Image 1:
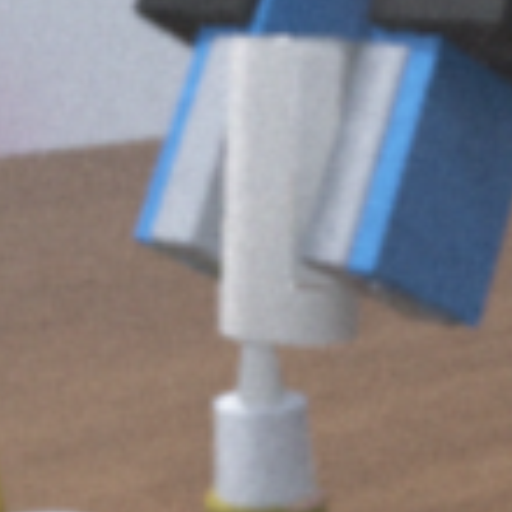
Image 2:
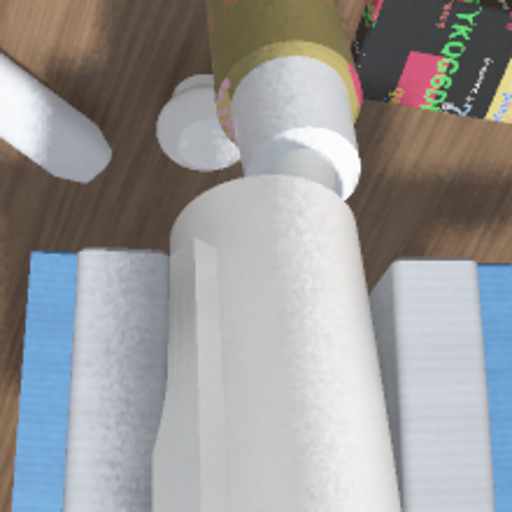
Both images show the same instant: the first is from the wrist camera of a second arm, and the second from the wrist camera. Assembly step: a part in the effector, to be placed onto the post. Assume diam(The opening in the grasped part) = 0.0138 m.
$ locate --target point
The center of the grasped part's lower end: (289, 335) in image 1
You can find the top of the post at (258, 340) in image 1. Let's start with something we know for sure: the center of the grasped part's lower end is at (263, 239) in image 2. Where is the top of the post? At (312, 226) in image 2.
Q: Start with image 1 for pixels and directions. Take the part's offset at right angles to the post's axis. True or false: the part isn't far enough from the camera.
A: True
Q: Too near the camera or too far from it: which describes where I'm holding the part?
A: Too near the camera.
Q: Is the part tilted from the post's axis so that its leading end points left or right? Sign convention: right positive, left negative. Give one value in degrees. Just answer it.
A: -5
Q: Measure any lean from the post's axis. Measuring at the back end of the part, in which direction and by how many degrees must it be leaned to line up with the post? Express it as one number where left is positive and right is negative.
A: +5°
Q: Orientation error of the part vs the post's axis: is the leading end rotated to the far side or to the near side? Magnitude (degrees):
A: 4 deg to the near side
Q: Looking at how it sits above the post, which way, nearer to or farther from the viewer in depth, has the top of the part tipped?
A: Away from the viewer
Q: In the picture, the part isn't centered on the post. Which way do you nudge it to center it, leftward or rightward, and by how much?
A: Leftward, 4.0 mm
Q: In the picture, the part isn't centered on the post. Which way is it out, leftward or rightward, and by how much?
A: Rightward, 4.0 mm
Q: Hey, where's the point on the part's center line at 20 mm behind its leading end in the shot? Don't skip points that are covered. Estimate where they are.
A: (295, 179)
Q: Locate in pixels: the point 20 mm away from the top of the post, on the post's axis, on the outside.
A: (251, 188)
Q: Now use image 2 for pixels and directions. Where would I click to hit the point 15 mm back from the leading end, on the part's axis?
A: (274, 365)
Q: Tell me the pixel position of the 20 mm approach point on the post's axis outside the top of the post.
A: (340, 379)
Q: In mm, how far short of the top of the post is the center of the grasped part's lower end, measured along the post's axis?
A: 1.1 mm
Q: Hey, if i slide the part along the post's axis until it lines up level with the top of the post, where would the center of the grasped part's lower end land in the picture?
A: (262, 231)
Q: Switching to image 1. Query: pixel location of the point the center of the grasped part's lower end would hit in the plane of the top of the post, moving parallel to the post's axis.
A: (289, 344)
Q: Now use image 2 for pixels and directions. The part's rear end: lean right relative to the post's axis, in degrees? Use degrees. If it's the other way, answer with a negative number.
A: -2
